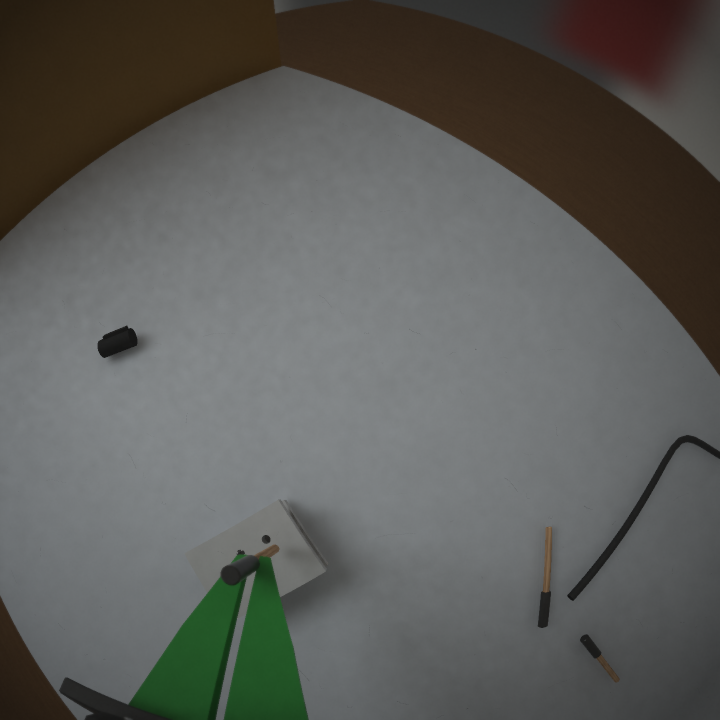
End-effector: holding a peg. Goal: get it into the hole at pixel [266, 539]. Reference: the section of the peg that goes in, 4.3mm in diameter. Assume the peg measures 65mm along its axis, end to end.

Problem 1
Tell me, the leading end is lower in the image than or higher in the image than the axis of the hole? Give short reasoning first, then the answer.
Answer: Leading end at (275, 548), hole at (266, 539)
Gap along the axis ≈ 6.5 mm
Pushed straight in, it lands at (277, 547)
Its miss has a component of 6.8 px down in the image
Scale that way ≈ 1.95 px/mm
Offset = 6.8 / 1.95 = 3.5 mm
So: Lower
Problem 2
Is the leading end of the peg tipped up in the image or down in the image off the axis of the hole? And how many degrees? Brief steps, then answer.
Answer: Leading end at (275, 548)
50 mm back along its center line: (244, 567)
If it were straight, that would be at (245, 567)
The difference has a component of 0.6 px down in the image
At about 2.78 px/mm, that's 0.6 / 2.78 = 0.2 mm
Its rear end leans asin(0.2 / 50) = 0° that way
So: 0°
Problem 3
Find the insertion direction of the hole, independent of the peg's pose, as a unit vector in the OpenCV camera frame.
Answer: [0.01, 0.38, 0.92]
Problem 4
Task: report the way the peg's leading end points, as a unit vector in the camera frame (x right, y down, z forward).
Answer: [0.02, 0.38, 0.93]
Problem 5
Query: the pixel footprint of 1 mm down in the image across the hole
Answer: 1.9
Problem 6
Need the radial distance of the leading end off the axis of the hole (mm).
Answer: 6.8 mm
